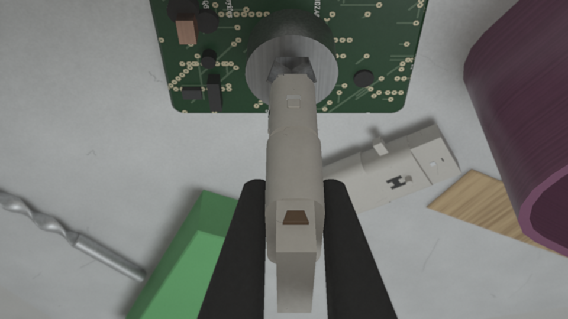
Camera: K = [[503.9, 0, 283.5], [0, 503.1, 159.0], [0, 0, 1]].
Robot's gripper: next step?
It's lined up and straight, so guide it straight in.
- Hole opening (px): (291, 74)
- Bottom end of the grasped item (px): (291, 88)
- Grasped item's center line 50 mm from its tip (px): (294, 271)
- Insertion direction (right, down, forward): [0.00, -0.73, 0.68]
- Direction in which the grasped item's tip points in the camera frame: [0.00, -0.73, 0.68]
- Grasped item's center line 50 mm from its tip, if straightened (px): (294, 271)
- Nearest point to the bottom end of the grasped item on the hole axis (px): (291, 88)
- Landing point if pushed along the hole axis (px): (291, 74)
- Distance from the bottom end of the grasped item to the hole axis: 0.0 mm
